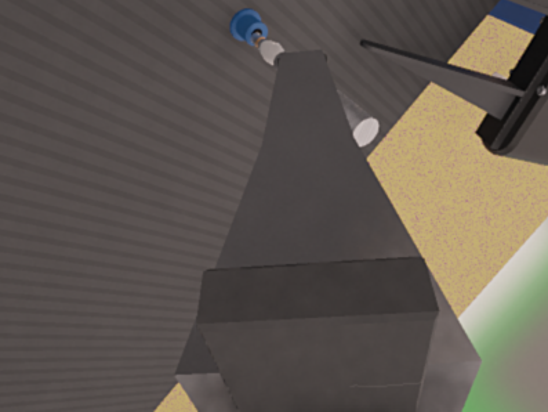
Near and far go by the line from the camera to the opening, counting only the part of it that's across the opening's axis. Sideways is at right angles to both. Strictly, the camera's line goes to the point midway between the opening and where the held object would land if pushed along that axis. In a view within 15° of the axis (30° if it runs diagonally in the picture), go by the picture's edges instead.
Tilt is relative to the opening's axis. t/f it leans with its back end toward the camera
true

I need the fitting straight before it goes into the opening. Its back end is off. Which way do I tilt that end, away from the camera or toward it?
Away from the camera.

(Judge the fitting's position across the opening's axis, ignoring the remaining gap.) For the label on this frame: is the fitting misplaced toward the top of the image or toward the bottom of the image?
Bottom

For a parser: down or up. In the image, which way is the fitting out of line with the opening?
down
